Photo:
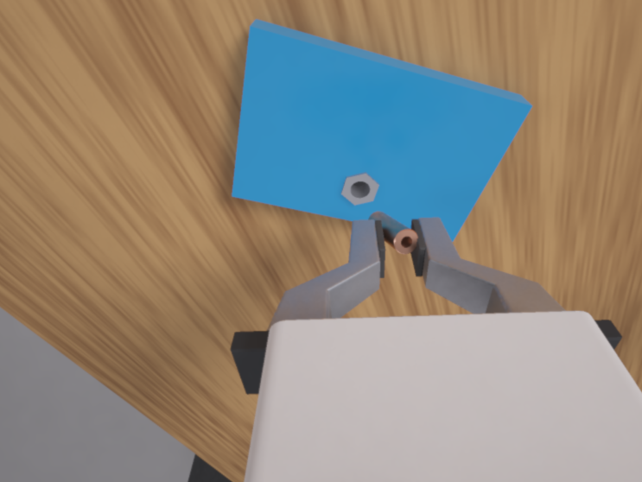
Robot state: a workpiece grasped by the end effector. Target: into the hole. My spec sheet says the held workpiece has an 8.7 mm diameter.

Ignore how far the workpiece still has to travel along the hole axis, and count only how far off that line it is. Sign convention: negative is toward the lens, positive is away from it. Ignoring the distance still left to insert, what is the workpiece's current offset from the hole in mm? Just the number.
0.8
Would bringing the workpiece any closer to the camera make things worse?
No
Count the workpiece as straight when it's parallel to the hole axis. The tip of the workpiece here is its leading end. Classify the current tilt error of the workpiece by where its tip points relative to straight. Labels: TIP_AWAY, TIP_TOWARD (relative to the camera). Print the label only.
TIP_AWAY
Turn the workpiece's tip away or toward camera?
toward
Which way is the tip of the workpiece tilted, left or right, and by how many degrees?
Left, 16 degrees
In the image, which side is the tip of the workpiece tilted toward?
Left
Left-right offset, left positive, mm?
-6.0 mm
